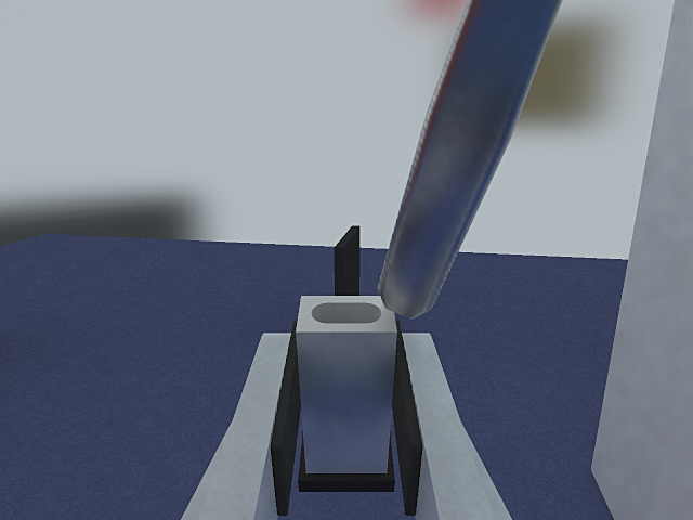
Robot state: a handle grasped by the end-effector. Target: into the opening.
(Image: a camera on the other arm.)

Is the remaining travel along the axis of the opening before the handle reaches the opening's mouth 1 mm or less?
yes
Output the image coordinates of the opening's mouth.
(346, 312)
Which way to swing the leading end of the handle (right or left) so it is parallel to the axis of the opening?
right
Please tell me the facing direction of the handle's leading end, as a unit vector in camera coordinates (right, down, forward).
[-0.11, 0.64, 0.76]
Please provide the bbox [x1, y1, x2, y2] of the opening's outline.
[311, 302, 381, 323]
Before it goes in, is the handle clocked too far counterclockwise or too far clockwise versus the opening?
clockwise
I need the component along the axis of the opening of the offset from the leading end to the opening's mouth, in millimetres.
0.9 mm
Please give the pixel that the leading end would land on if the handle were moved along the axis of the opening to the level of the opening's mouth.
(399, 314)
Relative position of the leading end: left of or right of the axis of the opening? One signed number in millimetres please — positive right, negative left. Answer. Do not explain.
+8.9
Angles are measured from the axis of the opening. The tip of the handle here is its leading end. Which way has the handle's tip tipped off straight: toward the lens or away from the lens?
Away from the lens, by 19.4°.
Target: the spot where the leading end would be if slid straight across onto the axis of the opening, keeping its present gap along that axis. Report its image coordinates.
(346, 308)
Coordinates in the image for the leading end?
(399, 309)
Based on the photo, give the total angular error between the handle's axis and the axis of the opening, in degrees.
20.9°
